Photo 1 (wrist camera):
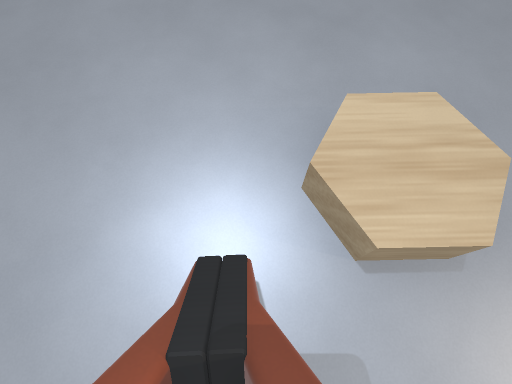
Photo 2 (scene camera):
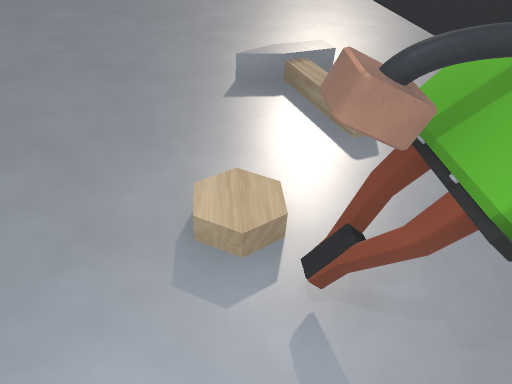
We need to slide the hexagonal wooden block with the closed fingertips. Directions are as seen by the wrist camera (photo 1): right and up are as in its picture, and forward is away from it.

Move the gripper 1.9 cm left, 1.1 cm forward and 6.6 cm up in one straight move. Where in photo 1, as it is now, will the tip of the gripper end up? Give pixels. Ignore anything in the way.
(173, 80)

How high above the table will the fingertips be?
3.4 cm

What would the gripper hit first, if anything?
Nothing

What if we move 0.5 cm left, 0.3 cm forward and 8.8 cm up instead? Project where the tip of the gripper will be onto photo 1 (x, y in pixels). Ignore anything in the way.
(210, 4)
